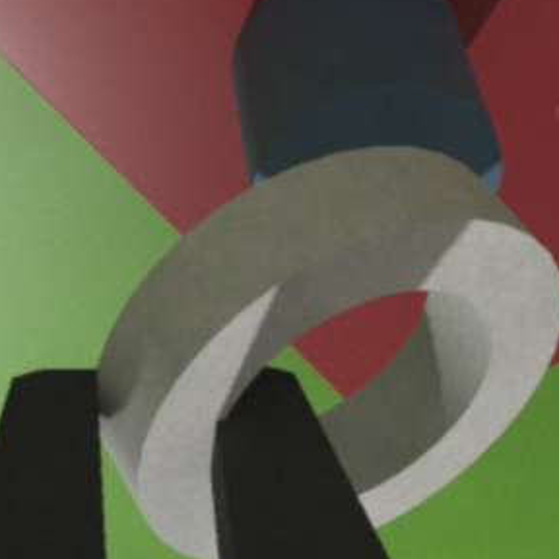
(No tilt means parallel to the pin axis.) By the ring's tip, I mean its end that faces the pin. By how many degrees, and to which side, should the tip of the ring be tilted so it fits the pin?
19° to the right
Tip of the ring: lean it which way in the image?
Right
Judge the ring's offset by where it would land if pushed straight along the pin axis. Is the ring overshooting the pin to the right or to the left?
left
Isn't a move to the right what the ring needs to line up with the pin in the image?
Yes
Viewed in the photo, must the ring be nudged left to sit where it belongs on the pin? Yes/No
No
